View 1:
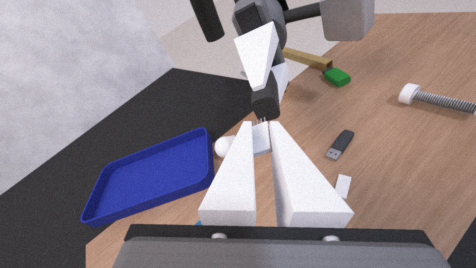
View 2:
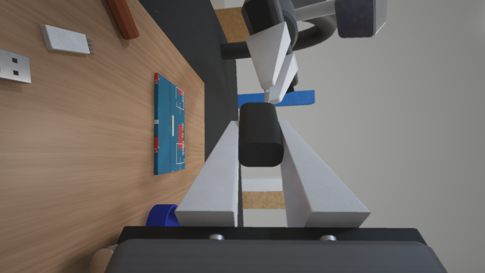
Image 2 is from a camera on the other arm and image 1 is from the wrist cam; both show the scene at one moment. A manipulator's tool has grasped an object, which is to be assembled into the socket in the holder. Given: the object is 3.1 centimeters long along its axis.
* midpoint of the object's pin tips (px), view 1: [259, 119]
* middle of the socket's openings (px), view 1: [261, 103]
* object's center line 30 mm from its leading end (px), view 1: [261, 151]
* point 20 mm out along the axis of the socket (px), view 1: [261, 123]
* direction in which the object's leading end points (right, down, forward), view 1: [0.03, -0.65, 0.76]
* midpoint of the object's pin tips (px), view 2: [266, 104]
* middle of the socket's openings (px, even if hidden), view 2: [268, 115]
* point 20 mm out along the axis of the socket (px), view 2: [265, 99]
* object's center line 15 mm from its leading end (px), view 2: [267, 92]
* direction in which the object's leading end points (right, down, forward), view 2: [-0.12, 0.73, -0.67]
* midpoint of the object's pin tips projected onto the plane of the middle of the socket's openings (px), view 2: [268, 117]
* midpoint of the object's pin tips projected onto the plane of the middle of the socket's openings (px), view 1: [259, 103]
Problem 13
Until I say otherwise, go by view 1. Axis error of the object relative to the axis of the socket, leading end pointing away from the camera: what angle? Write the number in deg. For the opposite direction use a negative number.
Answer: 8
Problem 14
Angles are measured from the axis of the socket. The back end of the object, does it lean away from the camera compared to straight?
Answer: No
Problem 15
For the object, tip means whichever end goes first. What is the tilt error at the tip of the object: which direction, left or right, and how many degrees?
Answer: Left, 3°
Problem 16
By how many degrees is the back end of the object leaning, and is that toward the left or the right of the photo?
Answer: 3°, toward the right.
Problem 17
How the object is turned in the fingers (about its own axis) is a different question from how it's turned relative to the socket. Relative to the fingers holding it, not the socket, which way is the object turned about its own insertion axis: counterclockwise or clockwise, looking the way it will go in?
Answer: Counterclockwise
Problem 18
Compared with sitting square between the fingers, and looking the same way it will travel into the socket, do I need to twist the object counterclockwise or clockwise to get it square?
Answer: clockwise
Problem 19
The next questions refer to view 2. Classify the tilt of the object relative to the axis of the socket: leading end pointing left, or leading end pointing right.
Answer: left
